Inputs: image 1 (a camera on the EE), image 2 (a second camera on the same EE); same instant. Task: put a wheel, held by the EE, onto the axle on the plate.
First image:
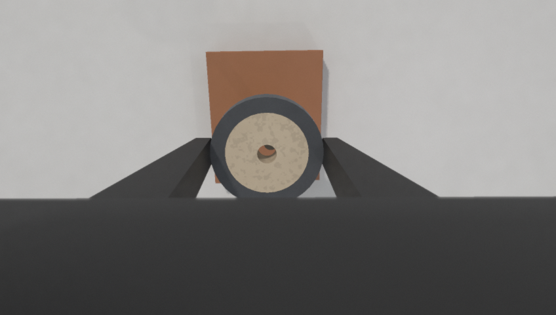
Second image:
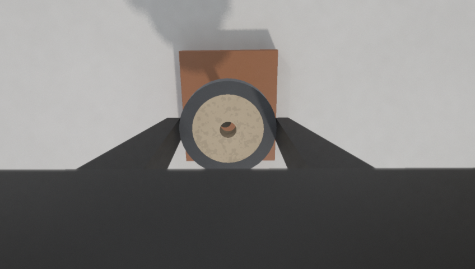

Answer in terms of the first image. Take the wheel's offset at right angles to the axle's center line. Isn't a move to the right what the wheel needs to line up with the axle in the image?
Yes
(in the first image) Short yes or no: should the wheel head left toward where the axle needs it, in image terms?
No
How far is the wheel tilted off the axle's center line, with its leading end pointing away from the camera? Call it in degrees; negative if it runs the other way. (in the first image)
1
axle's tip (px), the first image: (270, 143)
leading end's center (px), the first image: (267, 146)
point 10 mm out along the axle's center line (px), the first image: (271, 149)
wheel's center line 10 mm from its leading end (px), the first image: (266, 154)
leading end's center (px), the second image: (228, 123)
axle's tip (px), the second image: (224, 121)
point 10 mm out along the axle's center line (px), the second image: (223, 127)
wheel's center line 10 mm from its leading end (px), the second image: (228, 129)
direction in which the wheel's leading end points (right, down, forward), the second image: [-0.02, -0.30, 0.95]
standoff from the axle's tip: 5.0 mm
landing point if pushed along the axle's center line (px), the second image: (228, 121)
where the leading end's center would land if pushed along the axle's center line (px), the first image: (266, 143)
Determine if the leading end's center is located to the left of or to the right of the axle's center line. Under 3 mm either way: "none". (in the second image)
none
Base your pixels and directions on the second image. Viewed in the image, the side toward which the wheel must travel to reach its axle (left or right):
Left
